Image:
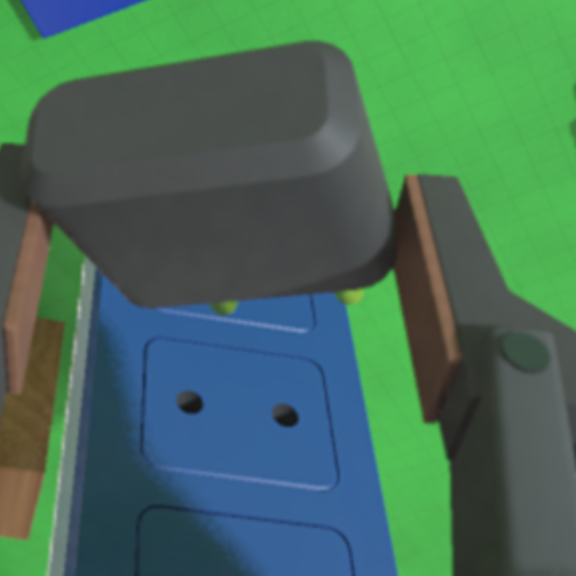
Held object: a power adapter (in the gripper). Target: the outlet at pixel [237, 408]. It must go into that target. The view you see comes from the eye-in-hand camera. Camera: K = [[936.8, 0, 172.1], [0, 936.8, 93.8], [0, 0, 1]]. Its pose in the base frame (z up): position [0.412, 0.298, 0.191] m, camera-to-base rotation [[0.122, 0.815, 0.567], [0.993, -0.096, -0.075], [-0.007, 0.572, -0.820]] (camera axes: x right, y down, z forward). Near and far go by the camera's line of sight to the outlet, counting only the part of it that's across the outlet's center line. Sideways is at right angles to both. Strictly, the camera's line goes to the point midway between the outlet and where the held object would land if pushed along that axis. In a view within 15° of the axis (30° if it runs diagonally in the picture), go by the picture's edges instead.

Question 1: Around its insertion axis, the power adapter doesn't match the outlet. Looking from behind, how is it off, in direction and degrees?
Clockwise by 2.9°
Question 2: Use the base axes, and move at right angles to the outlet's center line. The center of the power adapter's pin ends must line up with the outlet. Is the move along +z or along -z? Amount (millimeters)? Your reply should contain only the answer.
16.0 mm -z
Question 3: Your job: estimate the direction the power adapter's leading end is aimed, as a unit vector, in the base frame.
[0.92, 0.20, -0.33]
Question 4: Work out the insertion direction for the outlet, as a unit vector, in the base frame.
[0.95, -0.32, 0.00]
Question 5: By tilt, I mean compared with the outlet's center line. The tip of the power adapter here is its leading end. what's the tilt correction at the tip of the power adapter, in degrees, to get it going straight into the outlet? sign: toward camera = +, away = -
+31.0°
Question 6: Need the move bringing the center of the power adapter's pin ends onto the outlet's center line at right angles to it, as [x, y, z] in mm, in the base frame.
[1.7, 5.1, -16.0]
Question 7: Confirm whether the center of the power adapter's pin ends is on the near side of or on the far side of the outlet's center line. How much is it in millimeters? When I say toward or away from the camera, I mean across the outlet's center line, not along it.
16.9 mm to the near side
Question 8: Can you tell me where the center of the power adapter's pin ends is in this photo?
(286, 297)
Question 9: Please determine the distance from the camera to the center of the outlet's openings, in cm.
19.1 cm
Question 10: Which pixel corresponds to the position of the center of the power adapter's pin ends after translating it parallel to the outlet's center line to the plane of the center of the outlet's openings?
(213, 480)
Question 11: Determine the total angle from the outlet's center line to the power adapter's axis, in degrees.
36.2
